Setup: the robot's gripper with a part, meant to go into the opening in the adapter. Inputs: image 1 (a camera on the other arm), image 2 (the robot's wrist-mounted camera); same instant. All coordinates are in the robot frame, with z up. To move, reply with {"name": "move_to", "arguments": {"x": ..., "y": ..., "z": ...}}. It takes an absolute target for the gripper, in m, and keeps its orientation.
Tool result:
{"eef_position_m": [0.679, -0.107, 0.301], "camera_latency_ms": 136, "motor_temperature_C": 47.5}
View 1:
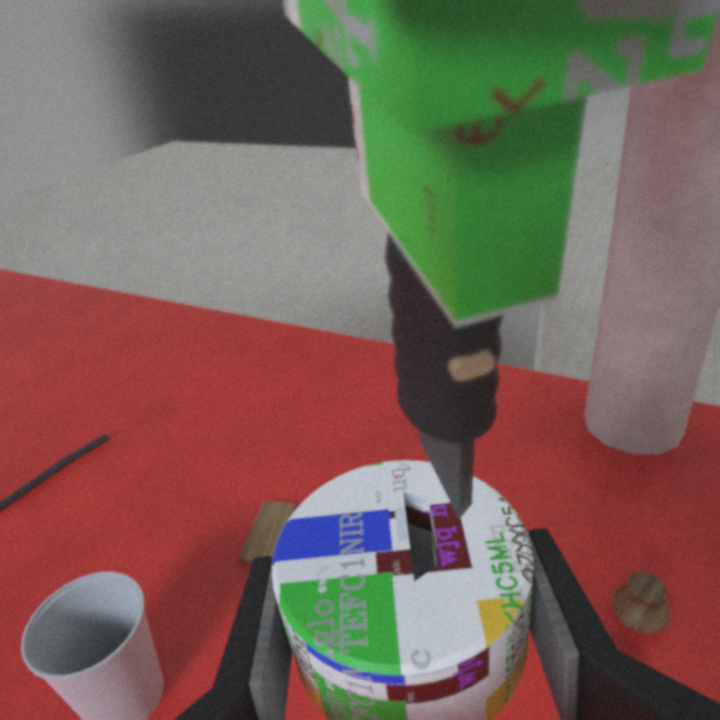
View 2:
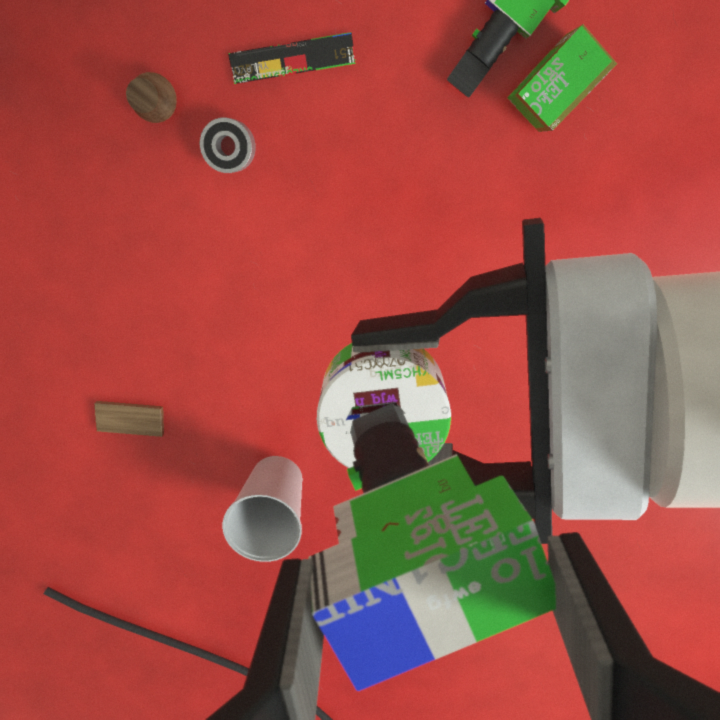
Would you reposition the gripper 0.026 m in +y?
{"name": "move_to", "arguments": {"x": 0.679, "y": -0.081, "z": 0.301}}

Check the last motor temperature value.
47.5 C
